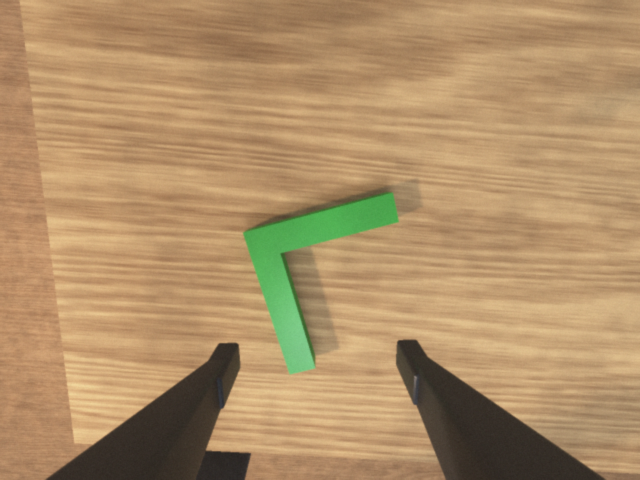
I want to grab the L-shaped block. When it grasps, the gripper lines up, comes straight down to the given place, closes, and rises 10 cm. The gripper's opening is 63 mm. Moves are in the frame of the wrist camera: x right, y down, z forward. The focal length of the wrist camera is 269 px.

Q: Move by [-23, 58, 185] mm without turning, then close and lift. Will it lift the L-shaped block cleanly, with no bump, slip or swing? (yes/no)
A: no

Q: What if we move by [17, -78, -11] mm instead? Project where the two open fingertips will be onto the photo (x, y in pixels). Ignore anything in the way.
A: [279, 152] and [452, 151]

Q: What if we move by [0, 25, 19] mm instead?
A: [251, 390] and [384, 388]

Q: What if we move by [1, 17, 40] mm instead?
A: [263, 354] and [377, 352]

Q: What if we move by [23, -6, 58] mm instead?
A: [305, 304] and [406, 303]
